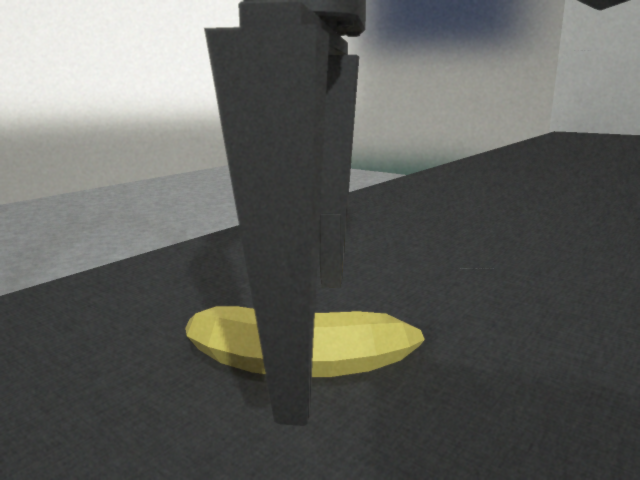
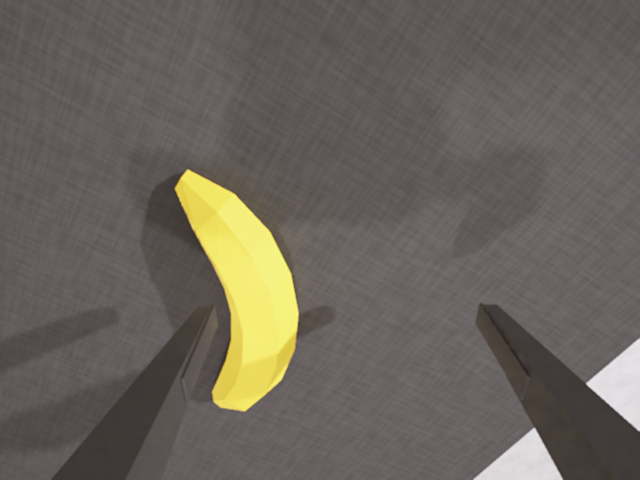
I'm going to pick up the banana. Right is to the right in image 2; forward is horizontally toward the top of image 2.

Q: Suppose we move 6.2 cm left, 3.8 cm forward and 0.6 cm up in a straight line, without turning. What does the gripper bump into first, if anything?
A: Nothing
